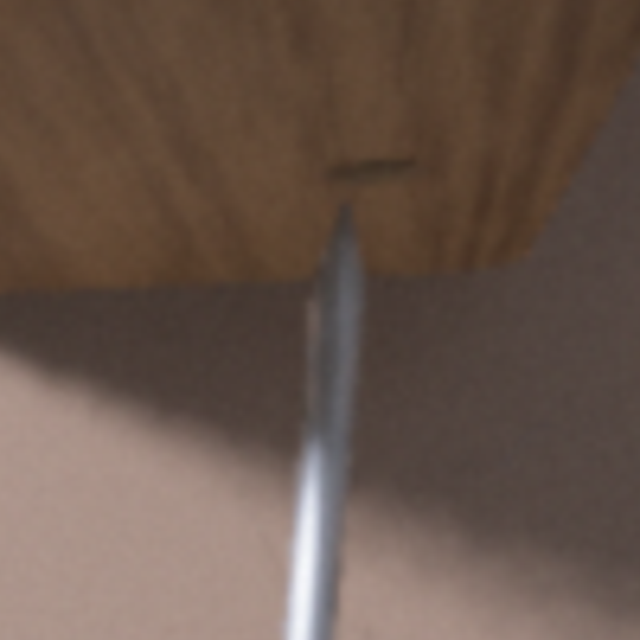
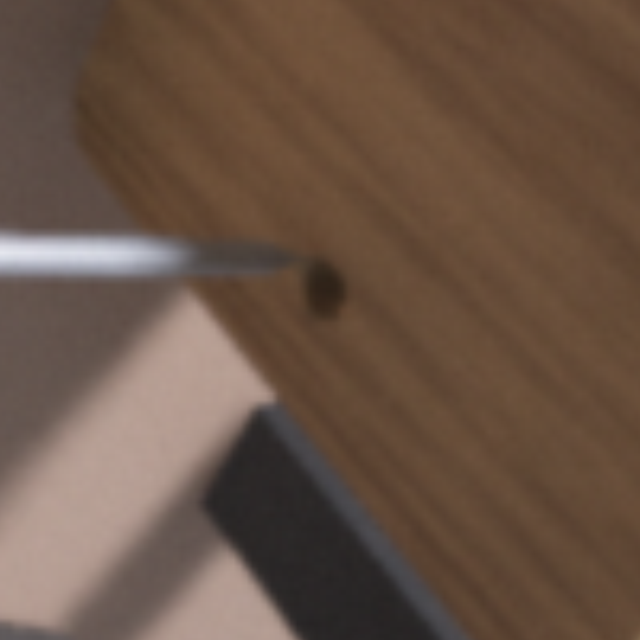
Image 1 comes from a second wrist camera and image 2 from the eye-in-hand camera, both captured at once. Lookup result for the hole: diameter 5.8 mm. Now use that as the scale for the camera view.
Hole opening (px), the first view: (378, 172)
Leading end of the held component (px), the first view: (345, 202)
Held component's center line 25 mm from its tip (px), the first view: (315, 576)
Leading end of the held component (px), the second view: (301, 258)
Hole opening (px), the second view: (318, 292)
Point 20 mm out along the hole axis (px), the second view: (152, 309)
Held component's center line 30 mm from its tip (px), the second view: (59, 255)
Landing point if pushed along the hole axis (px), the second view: (311, 257)
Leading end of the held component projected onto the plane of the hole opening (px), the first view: (345, 182)
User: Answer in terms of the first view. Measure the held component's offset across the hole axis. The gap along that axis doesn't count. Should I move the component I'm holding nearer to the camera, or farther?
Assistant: I should move it nearer.
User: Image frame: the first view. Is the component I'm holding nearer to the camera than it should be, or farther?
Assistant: It's farther than it should be.
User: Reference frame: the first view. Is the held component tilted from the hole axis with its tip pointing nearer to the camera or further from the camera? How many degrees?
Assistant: Further, 1°
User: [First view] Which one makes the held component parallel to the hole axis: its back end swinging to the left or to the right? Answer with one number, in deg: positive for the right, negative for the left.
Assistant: 6
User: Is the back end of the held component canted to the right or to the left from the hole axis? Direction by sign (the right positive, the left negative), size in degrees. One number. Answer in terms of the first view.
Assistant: -6
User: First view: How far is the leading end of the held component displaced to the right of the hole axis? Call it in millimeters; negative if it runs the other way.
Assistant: -2.2
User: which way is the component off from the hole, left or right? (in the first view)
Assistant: left
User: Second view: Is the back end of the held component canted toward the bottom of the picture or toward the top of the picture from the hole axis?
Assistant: Up
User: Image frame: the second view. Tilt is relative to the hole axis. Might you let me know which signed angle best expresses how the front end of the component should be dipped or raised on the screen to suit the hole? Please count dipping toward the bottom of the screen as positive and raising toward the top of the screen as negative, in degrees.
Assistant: -4°
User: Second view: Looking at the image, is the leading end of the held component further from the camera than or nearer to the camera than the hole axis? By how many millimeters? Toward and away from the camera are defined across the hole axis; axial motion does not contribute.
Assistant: Further, 0.2 mm
